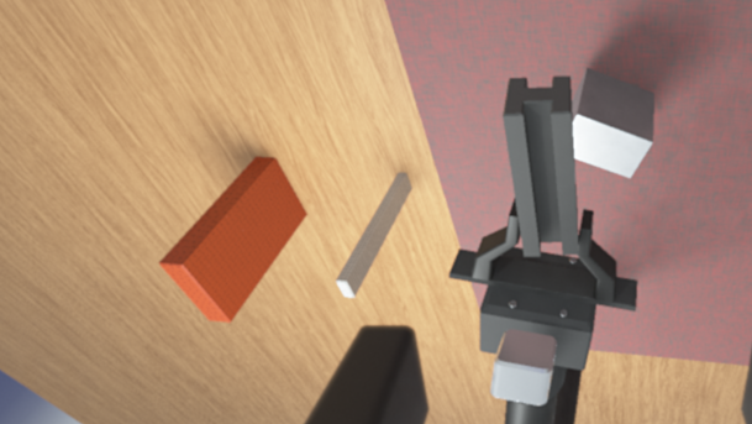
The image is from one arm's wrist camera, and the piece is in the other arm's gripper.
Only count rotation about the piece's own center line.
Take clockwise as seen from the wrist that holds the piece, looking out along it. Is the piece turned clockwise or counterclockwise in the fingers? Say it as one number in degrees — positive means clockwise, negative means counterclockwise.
9

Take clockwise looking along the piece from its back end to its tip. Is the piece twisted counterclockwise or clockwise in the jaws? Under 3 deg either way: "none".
clockwise

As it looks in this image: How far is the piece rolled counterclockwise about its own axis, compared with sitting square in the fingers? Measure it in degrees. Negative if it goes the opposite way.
9

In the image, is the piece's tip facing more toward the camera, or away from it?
toward

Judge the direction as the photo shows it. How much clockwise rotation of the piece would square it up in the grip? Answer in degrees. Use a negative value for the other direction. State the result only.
9
